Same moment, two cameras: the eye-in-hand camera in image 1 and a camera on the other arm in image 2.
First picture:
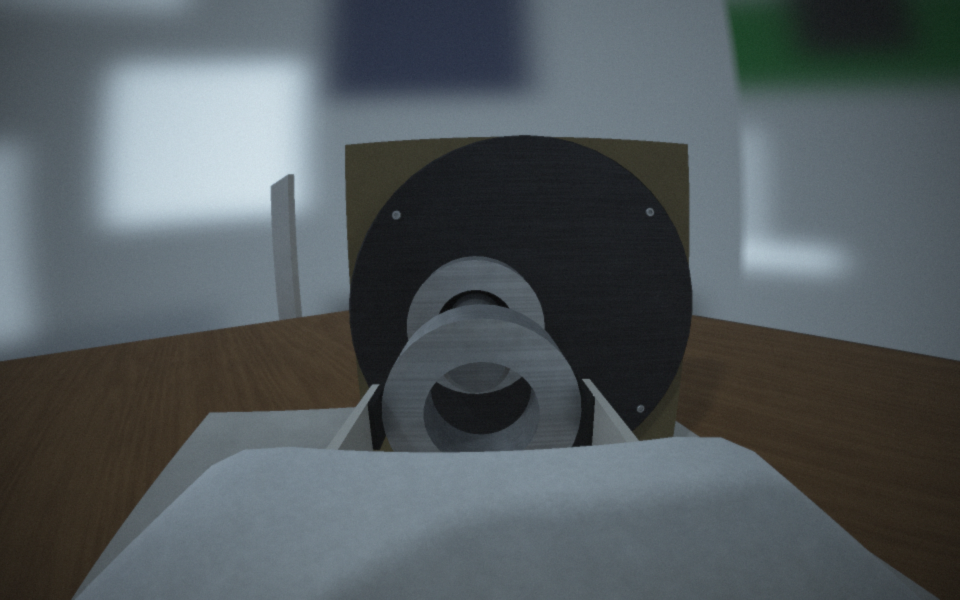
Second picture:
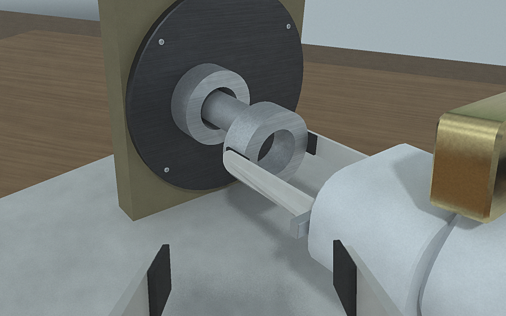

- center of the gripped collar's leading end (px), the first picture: (481,389)
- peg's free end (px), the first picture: (475,360)
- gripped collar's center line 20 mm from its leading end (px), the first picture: (481,416)
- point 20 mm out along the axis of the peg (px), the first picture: (475,382)
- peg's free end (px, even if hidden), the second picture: (255,128)
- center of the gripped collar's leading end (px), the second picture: (256,141)
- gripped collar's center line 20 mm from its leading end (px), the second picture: (276,152)
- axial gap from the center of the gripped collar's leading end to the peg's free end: 0 mm
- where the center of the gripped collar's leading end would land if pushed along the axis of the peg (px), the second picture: (256,141)
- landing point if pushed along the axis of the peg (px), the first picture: (481,389)
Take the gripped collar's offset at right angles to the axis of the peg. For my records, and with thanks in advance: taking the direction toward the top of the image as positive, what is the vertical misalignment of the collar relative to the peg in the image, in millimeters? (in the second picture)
-7 mm
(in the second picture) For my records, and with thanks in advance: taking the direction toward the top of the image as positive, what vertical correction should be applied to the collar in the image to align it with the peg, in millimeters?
+7 mm
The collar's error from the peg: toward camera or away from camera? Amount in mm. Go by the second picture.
Away from camera, 7 mm.
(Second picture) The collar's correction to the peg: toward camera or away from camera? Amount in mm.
Toward camera, 7 mm.
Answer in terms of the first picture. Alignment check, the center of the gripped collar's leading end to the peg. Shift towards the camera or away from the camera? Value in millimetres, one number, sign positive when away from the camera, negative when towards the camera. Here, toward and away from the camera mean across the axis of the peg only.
-10
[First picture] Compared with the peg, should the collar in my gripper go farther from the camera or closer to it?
It should go closer to the camera.
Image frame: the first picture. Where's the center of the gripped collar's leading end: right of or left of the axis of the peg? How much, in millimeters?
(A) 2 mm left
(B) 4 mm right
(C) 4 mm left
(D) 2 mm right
D
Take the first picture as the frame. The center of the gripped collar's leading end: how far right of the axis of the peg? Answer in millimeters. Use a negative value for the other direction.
+2
